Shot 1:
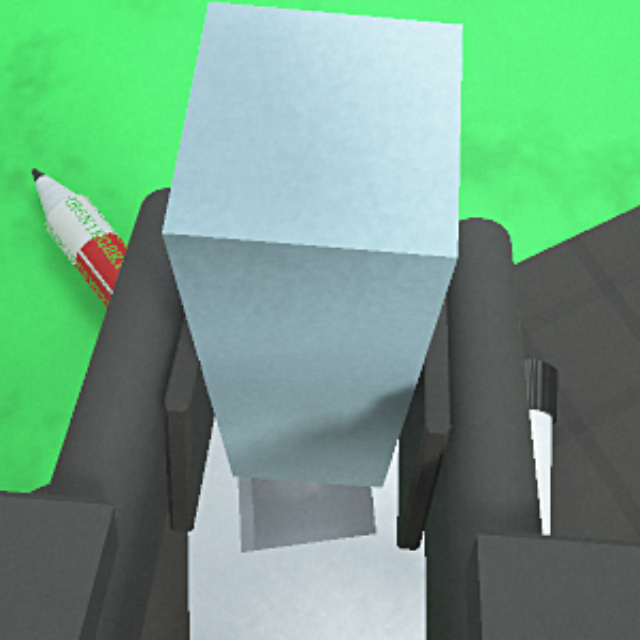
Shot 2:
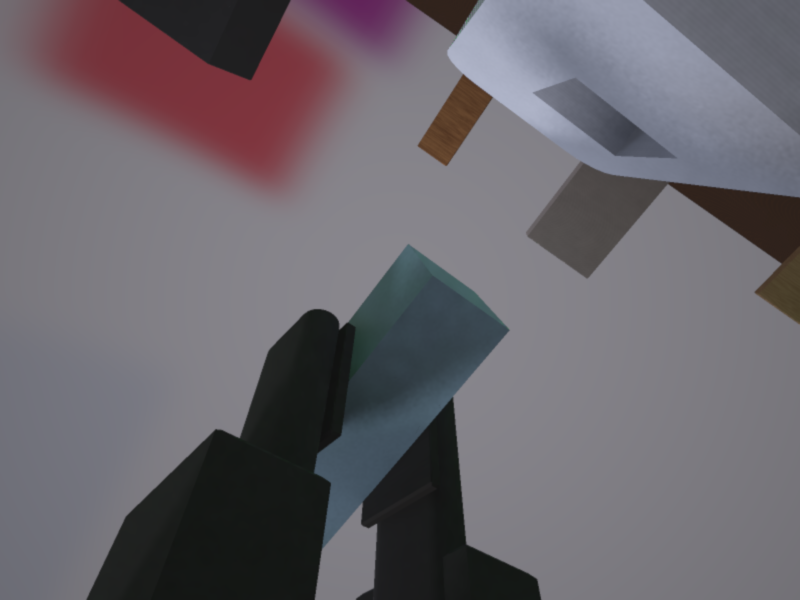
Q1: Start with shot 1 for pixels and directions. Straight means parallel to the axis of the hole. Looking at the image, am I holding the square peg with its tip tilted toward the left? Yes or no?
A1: Yes

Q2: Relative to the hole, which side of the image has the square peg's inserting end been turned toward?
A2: Left

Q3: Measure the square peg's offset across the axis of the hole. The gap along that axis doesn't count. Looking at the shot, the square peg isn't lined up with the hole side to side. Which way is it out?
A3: Right

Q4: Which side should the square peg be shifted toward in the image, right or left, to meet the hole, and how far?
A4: Left, 4.6 mm

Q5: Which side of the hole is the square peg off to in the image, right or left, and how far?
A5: Right, 4.6 mm

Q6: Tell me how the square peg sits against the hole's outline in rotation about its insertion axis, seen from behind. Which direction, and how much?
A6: Clockwise, 11 degrees

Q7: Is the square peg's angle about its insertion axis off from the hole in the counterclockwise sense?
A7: No.
